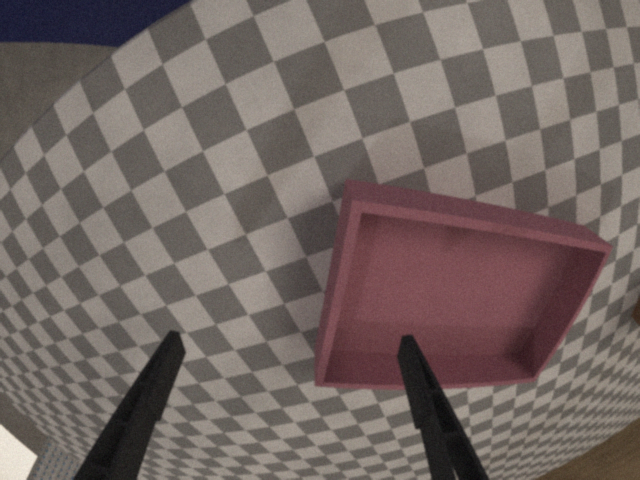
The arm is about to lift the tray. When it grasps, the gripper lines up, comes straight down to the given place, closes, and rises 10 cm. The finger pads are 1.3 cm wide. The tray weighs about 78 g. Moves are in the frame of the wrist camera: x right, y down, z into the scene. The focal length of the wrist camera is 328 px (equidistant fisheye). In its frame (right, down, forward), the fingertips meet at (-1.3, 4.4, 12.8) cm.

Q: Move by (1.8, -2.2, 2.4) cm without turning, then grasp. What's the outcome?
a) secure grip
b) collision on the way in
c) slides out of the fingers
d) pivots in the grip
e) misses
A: a

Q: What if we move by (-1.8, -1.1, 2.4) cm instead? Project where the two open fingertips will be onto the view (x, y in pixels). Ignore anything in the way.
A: (169, 304) and (352, 309)

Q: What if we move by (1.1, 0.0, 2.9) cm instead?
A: (224, 326) and (406, 327)

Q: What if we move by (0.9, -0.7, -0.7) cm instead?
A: (194, 332) and (424, 334)

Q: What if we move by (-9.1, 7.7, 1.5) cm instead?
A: (81, 431) and (212, 461)

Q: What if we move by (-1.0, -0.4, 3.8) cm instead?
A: (192, 312) and (363, 316)

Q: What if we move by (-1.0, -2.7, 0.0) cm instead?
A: (159, 279) and (378, 282)
